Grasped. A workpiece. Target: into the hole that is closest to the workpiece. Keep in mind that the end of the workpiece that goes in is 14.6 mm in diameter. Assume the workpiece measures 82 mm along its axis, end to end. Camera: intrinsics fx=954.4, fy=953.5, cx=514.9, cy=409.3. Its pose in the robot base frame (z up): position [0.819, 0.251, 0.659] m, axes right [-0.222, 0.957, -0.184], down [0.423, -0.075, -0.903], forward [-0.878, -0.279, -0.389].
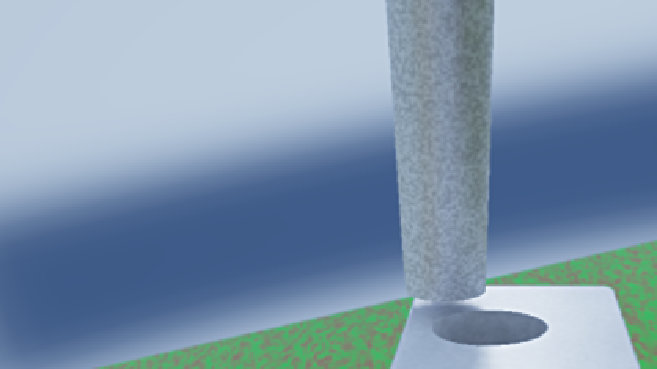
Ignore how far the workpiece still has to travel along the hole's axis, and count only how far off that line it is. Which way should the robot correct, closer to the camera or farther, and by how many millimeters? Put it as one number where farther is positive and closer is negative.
-11.0 mm
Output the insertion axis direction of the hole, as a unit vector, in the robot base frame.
[0.05, -0.18, -0.98]
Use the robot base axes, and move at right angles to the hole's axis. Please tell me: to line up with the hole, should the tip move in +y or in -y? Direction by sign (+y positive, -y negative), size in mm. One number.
8.9
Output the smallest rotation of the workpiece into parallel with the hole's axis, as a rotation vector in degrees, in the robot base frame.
[0, 1, 0]
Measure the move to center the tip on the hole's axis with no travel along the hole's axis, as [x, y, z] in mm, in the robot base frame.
[8.9, 8.9, -1.2]
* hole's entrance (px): (490, 327)
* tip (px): (445, 290)
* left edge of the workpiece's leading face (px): (405, 291)
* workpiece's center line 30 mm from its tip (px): (441, 75)
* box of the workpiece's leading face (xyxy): [405, 280, 485, 301]
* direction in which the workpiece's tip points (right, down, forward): [-0.01, 0.93, 0.38]
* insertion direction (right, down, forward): [0.00, 0.92, 0.39]
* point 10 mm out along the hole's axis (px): (489, 255)
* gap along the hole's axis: 2.1 mm
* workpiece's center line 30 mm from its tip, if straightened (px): (439, 75)
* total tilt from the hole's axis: 1 degree
